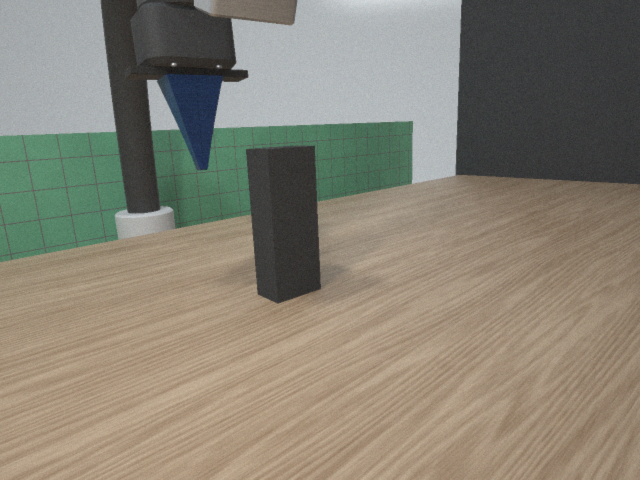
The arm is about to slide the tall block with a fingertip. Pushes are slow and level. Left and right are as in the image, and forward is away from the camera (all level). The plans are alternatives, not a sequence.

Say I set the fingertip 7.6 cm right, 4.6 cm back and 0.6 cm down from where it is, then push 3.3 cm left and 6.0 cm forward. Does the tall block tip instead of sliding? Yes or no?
Yes

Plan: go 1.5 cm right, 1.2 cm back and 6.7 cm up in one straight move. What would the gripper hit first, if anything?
Nothing

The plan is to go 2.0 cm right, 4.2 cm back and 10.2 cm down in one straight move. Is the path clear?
No.

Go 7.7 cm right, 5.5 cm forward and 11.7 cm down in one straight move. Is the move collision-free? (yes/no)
no

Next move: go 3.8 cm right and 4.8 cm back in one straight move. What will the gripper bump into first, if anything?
Nothing

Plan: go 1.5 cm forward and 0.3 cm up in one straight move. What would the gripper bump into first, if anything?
Nothing
